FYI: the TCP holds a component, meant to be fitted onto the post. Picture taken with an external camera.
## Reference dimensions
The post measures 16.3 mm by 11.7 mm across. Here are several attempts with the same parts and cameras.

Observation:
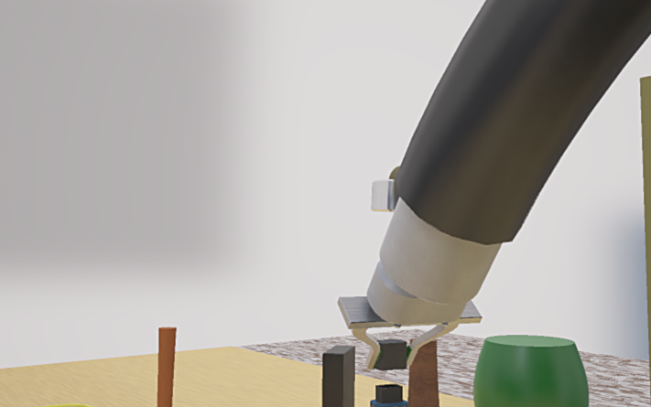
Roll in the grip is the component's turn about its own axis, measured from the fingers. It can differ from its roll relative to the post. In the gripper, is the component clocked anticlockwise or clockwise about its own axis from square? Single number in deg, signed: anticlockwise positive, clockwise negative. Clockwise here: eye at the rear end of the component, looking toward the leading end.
0
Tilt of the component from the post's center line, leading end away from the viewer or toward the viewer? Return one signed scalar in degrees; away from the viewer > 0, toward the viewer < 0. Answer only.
0
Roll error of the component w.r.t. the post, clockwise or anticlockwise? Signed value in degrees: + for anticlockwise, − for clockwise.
0
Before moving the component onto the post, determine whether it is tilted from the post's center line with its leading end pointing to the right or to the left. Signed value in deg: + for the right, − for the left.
0
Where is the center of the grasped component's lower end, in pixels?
[389, 368]
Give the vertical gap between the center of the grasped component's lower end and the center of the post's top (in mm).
12 mm

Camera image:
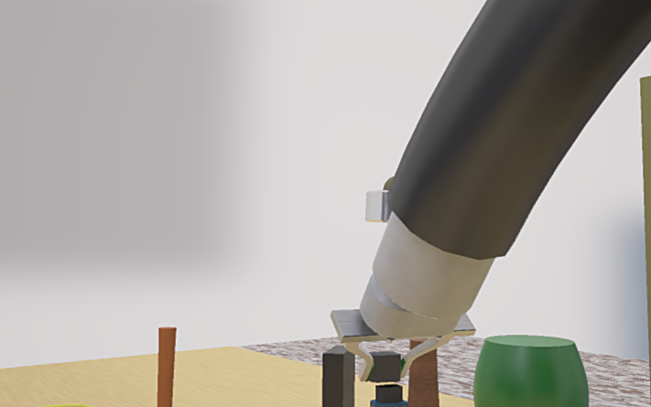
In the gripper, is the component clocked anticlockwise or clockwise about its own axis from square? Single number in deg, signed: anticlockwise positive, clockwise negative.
0
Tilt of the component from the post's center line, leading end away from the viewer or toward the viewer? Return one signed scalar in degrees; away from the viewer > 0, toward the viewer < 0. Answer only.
-1
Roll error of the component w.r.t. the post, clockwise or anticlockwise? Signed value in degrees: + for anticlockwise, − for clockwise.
0
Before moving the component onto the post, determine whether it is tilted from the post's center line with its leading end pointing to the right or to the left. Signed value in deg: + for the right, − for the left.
-1
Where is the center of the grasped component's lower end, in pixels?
[382, 380]
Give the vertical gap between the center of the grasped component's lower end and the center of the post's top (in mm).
4 mm

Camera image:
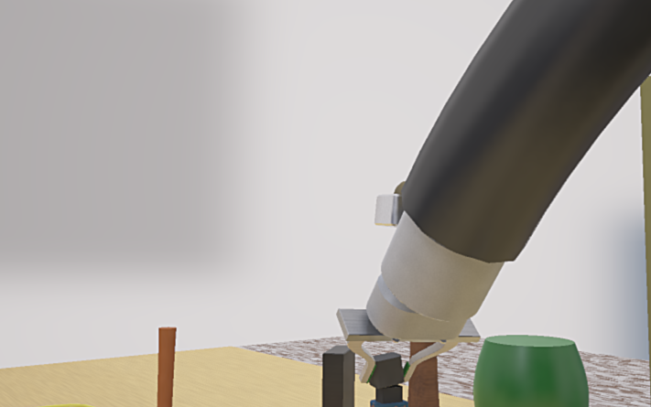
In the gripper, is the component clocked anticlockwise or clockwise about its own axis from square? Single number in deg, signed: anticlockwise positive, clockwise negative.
-5
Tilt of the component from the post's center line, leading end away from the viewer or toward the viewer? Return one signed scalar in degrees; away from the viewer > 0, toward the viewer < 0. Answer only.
4
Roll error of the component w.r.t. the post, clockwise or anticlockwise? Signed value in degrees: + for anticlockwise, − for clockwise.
-5
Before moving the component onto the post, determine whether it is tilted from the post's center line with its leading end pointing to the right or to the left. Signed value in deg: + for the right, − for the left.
8
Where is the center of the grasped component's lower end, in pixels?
[387, 383]
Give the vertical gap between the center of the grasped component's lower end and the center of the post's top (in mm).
2 mm

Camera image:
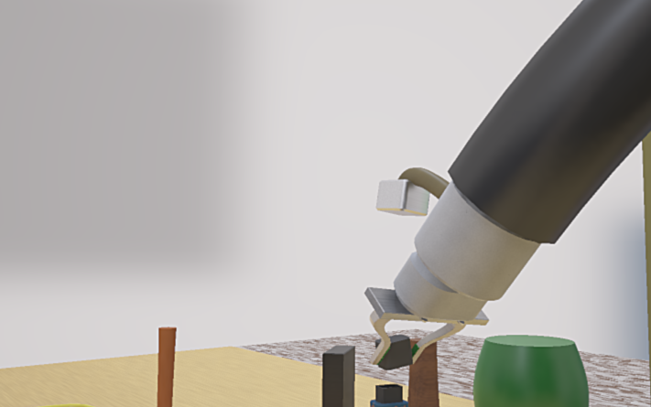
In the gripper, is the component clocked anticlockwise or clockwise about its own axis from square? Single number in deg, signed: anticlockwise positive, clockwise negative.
-15
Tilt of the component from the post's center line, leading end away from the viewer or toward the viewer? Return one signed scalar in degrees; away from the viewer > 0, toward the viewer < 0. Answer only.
6
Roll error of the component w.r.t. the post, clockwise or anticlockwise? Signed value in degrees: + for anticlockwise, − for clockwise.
-1
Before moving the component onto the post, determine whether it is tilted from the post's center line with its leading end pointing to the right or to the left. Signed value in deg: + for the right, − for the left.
8
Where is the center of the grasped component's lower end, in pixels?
[395, 365]
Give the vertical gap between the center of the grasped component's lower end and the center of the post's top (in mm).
14 mm

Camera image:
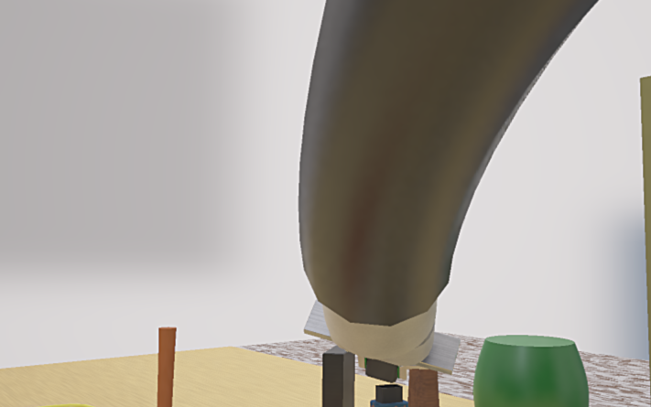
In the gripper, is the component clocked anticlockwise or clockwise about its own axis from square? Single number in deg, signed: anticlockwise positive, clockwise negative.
0
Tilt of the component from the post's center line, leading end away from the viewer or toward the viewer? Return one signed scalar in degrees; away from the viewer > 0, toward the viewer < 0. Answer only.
18
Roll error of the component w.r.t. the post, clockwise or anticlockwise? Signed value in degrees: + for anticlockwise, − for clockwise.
-40
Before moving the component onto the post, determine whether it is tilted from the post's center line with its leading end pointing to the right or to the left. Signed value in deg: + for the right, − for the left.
-10
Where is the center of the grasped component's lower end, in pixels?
[381, 374]
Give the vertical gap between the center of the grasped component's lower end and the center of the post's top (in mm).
7 mm

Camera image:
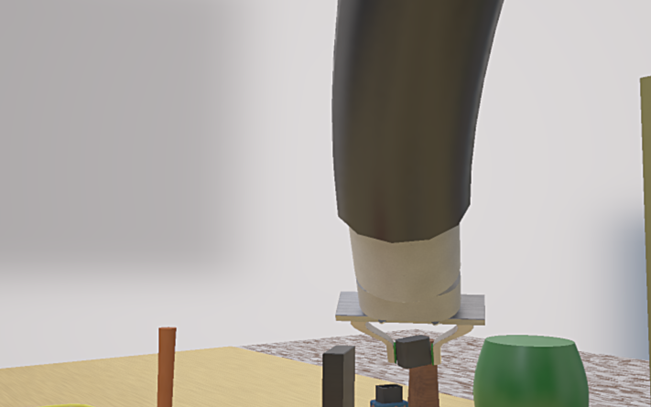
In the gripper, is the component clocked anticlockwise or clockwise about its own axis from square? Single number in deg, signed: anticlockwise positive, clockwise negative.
31
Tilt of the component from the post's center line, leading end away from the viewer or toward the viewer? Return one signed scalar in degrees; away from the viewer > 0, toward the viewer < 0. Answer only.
3
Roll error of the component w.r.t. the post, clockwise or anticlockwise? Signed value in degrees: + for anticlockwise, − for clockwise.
-4
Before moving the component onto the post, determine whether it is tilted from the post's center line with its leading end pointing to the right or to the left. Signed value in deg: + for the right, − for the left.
7
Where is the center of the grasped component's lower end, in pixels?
[415, 364]
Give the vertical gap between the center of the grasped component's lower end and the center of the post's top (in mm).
13 mm

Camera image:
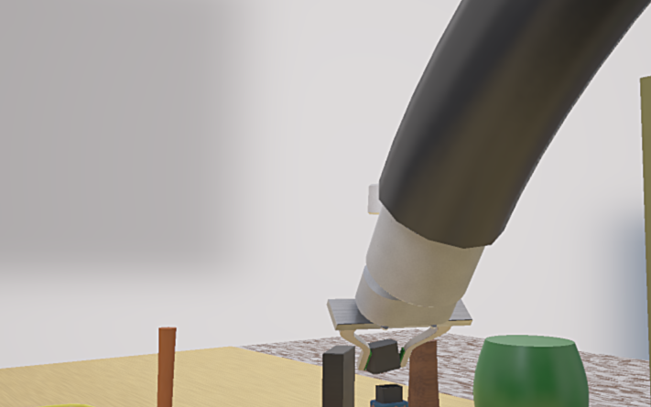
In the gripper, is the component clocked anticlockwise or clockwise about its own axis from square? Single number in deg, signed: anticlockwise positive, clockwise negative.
0
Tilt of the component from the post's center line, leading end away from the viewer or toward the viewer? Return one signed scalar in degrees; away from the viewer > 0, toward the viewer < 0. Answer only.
5
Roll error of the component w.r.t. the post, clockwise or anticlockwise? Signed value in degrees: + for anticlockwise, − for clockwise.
-4
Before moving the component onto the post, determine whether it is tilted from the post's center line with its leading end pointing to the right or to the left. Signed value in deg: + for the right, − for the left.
8
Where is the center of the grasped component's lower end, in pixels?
[383, 369]
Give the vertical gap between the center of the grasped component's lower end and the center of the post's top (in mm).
10 mm

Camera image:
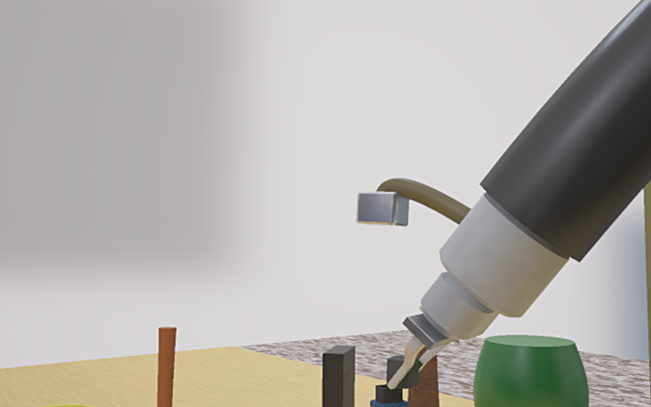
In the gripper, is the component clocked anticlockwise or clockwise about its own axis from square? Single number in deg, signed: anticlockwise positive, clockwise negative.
0
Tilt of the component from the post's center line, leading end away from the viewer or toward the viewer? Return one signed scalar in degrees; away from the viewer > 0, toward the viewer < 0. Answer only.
0
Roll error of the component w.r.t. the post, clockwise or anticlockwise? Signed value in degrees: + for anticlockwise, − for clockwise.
38
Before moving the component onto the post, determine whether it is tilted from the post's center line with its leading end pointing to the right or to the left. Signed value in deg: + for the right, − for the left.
0
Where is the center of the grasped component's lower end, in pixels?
[402, 385]
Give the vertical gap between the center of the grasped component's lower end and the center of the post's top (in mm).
2 mm
